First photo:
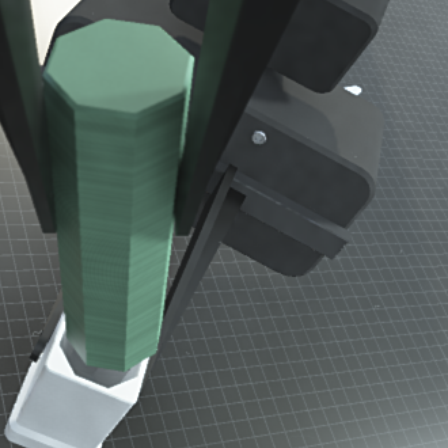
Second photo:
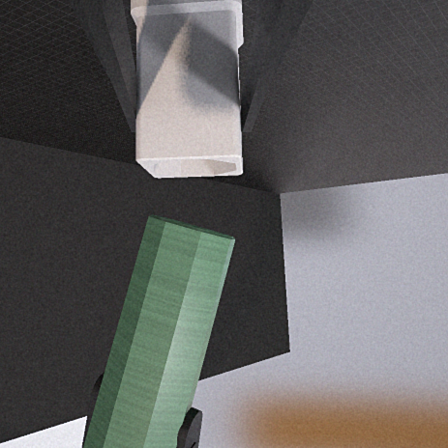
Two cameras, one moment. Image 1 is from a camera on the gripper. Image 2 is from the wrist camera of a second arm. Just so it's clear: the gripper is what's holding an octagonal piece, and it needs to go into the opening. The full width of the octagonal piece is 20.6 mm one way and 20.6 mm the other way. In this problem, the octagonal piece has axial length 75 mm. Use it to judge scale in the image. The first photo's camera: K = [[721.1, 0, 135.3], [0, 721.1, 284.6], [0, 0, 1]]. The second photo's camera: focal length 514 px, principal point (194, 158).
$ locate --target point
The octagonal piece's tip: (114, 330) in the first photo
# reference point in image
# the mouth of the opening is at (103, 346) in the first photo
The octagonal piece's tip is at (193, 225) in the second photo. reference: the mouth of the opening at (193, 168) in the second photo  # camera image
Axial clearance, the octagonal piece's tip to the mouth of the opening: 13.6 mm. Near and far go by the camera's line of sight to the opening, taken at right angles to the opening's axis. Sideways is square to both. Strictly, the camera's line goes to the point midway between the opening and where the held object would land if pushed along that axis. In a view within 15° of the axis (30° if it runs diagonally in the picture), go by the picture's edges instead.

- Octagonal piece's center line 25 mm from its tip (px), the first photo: (115, 267)
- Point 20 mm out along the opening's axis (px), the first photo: (129, 306)
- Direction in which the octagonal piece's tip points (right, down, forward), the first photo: [-0.03, 0.56, 0.83]
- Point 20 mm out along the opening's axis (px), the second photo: (194, 251)
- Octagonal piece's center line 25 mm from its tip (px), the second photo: (165, 327)
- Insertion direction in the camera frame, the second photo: [-0.02, -0.98, 0.21]
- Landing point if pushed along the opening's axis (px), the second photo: (192, 171)
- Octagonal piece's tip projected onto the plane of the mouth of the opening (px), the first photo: (97, 356)
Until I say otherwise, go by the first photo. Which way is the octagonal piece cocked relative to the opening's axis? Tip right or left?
Right
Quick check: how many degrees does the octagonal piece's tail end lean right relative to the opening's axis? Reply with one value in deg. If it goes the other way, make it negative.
-16
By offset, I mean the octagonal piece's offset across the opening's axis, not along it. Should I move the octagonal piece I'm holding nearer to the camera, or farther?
I should move it farther.
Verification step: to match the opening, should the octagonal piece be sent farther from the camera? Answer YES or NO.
YES
